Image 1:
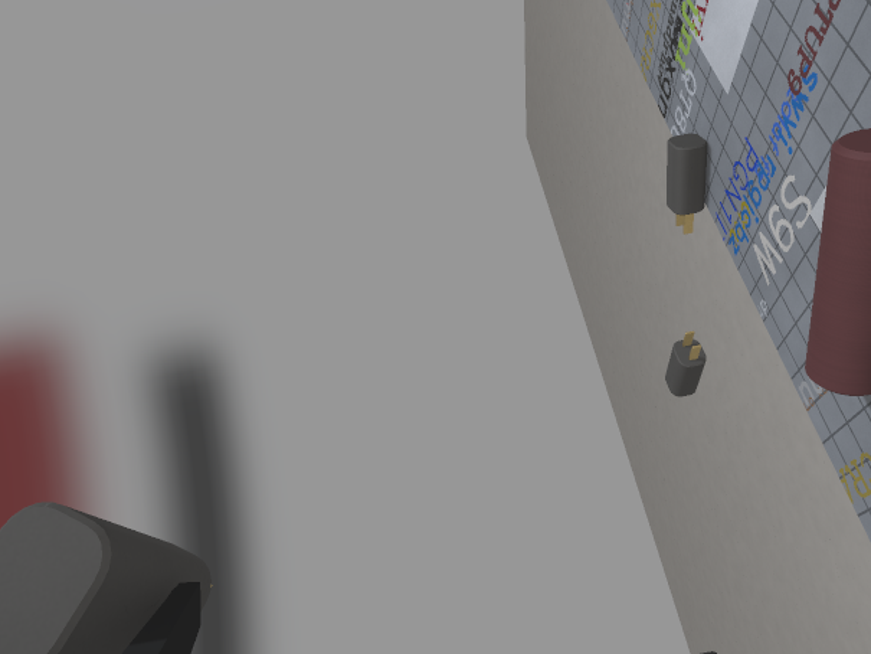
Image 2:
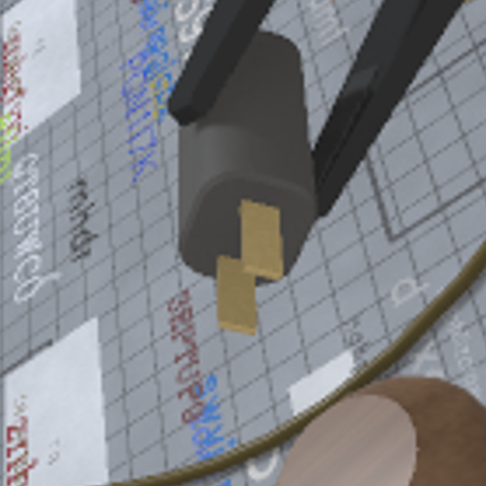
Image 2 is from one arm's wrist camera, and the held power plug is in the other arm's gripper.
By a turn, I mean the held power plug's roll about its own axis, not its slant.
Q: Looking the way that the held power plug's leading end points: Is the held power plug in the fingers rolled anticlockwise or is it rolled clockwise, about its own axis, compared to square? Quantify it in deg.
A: clockwise, 27°
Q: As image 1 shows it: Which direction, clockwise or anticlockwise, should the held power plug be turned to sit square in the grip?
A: anticlockwise
